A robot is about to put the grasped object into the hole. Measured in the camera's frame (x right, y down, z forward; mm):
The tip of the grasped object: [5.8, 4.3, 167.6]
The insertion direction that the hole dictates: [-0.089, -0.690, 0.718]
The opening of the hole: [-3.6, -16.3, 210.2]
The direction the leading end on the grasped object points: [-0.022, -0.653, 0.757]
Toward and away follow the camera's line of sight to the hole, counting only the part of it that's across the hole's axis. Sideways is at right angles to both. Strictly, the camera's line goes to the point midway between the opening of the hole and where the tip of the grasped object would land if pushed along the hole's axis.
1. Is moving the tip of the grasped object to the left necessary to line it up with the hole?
Yes
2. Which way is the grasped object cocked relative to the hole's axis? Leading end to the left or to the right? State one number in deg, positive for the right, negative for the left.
4
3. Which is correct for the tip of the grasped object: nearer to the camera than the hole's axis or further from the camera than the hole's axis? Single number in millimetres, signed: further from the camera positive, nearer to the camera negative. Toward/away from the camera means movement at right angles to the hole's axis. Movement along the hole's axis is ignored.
-14
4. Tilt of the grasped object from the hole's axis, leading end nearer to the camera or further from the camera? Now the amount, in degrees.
Further, 3 degrees
